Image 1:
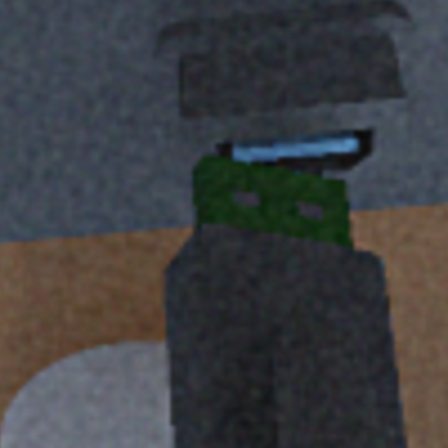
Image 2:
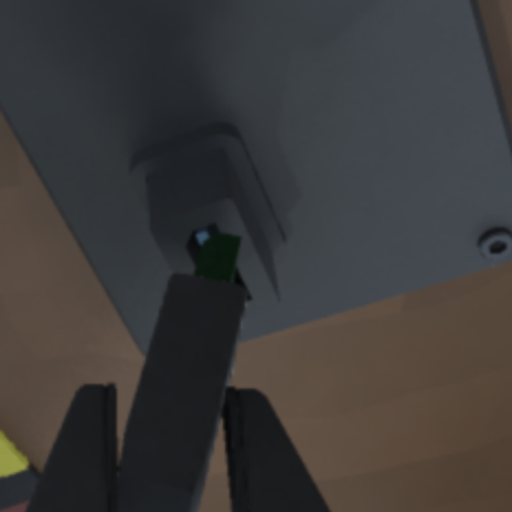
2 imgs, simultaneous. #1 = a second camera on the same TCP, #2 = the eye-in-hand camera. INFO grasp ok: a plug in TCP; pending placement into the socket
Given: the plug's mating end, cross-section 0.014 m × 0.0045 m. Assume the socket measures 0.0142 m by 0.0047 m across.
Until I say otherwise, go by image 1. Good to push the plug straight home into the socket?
Not yet. Swing the plug's tail end 16 degrees toward the viewer, pivoting on its tip. Twist it 26 degrees anticlockwise, as seen from its tail end. Move the plug 3.0 mm to the right and 1.0 mm away from the viewer. Then slide it straight in.
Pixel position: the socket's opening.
[294, 156]
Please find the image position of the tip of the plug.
[264, 178]
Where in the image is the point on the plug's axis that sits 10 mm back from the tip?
[273, 272]
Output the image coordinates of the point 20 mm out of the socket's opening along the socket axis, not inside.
[315, 302]
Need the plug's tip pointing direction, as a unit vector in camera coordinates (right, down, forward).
[0.00, -0.88, 0.47]
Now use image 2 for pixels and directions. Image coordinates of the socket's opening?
[216, 267]
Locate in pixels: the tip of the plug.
[216, 270]
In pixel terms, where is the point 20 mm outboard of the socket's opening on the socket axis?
[229, 382]
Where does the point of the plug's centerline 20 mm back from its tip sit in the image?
[183, 396]
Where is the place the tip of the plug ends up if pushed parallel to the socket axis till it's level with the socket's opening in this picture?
[214, 249]
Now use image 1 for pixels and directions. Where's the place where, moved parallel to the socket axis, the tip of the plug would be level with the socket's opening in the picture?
[261, 152]
